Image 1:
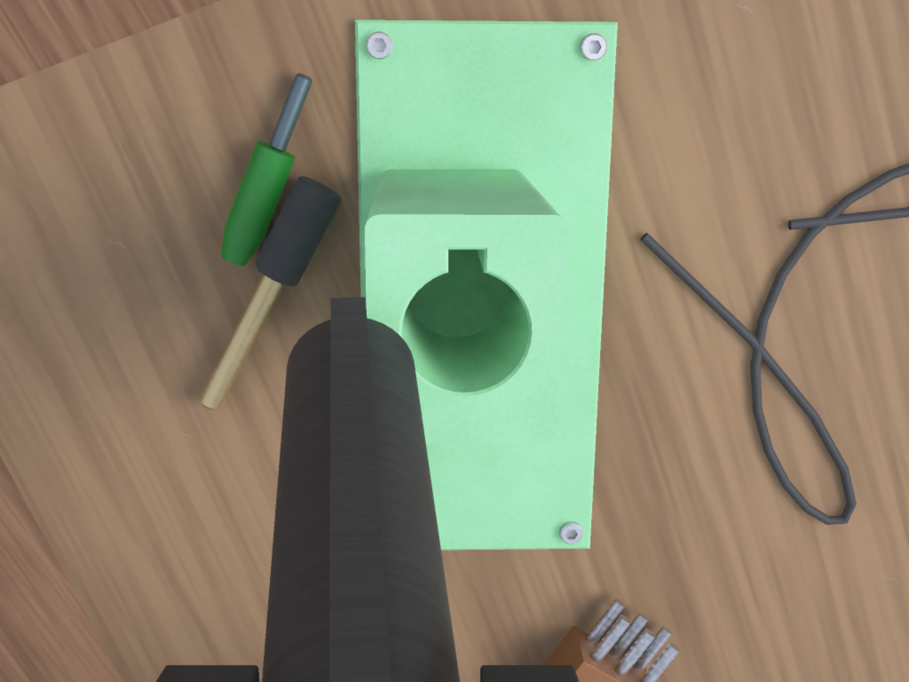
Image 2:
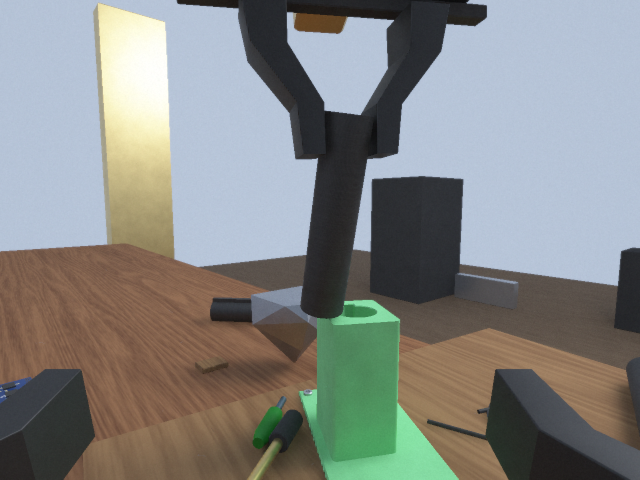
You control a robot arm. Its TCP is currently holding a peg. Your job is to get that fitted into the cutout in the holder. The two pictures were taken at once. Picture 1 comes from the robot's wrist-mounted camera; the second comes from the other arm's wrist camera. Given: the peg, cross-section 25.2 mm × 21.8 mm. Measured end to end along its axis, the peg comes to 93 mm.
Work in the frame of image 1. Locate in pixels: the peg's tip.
(351,373)
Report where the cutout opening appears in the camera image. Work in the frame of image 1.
(465,333)
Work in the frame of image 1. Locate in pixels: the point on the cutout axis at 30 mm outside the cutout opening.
(475,389)
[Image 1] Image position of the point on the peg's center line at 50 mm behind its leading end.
(357,578)
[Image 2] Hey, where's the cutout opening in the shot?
(355,311)
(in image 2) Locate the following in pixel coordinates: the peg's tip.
(321,307)
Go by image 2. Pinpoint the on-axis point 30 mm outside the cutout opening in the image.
(356,255)
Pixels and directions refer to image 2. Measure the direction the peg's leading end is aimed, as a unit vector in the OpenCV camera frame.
[-0.12, 0.94, 0.31]
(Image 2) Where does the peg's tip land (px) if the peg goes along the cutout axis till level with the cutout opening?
(321,316)
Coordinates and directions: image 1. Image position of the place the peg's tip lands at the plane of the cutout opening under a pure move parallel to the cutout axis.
(353,364)
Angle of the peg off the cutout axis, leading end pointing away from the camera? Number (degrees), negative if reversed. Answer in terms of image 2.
12
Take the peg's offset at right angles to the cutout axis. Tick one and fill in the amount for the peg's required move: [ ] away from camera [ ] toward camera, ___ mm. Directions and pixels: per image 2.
Away from camera, 10.6 mm
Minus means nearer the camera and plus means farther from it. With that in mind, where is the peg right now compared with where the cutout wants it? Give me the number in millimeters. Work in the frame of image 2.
-10.6 mm
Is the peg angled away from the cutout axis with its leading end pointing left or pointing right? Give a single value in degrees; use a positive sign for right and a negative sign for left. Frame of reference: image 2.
-8
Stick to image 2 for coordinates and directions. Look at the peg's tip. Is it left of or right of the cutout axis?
left
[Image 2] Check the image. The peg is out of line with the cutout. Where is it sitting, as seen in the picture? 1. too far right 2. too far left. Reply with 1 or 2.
2
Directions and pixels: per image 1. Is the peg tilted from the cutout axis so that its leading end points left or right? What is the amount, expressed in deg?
left, 5 deg
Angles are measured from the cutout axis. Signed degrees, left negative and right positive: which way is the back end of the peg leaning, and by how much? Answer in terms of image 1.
+5°
